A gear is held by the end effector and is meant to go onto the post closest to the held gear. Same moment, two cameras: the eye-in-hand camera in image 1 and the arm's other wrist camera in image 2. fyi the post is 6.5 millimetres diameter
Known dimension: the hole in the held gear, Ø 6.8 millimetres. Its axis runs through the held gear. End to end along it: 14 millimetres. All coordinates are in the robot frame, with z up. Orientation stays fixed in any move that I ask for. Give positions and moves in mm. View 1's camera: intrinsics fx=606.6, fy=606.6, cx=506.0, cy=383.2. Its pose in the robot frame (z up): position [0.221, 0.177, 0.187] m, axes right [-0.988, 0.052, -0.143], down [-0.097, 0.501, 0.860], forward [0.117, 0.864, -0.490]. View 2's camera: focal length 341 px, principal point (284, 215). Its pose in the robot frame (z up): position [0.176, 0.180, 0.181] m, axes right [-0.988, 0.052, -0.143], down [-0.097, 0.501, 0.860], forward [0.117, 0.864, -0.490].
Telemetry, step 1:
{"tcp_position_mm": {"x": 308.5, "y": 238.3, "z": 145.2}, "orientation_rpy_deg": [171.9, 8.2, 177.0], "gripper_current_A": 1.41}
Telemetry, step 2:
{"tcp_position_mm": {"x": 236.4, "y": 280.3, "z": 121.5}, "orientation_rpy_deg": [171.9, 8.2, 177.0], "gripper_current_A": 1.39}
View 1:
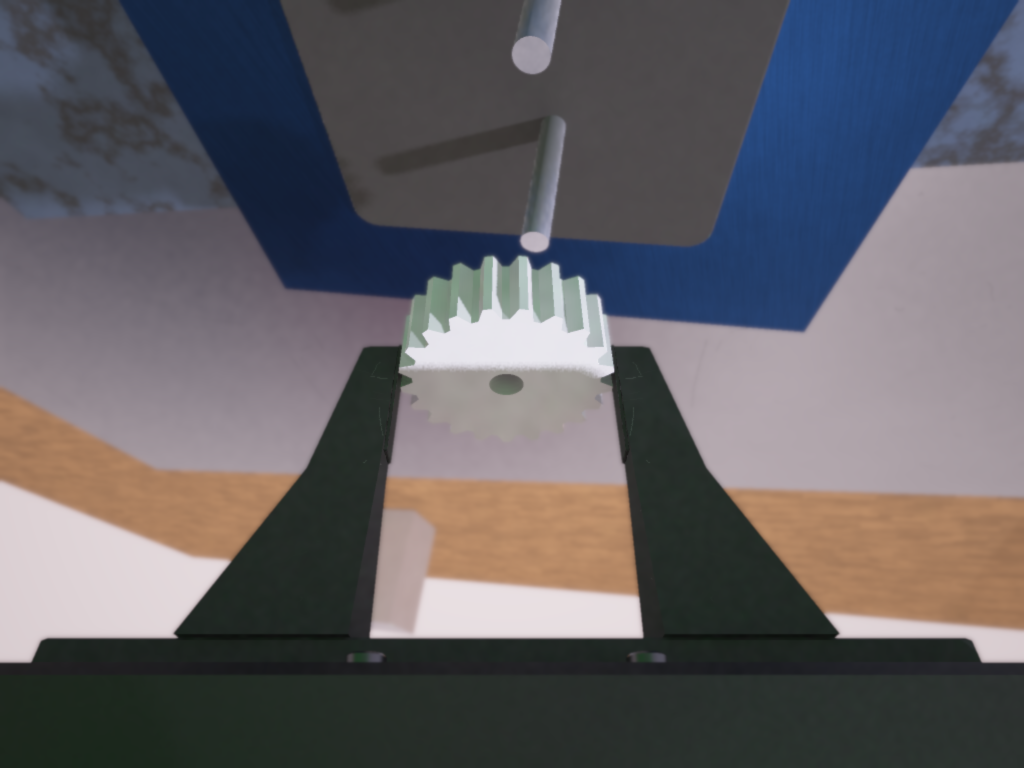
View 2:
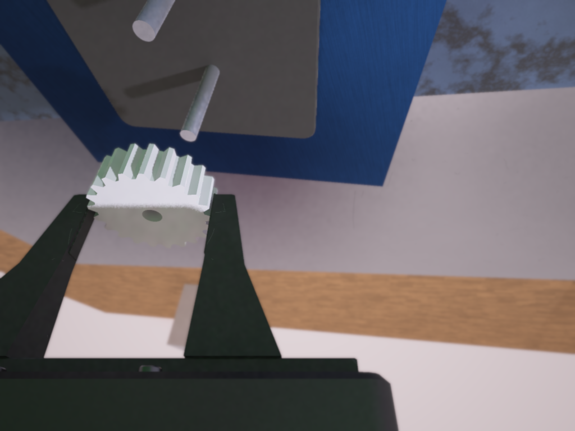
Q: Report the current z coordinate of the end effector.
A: 121.5
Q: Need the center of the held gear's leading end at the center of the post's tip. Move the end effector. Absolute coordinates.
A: {"x": 233.6, "y": 280.7, "z": 95.3}
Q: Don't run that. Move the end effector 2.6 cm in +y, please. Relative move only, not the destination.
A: {"x": 0.0, "y": 26.0, "z": 0.0}
